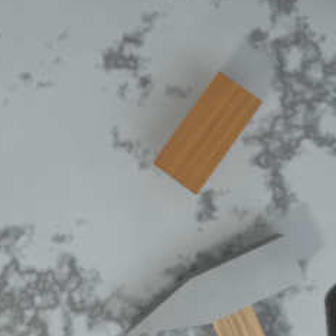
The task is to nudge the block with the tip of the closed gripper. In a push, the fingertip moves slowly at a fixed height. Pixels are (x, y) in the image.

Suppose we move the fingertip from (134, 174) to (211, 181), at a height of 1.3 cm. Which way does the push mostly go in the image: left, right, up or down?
right

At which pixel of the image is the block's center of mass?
(206, 134)

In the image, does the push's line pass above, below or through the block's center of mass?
Below it

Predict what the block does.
It slides, and turns counterclockwise by about 30° (seen from above).
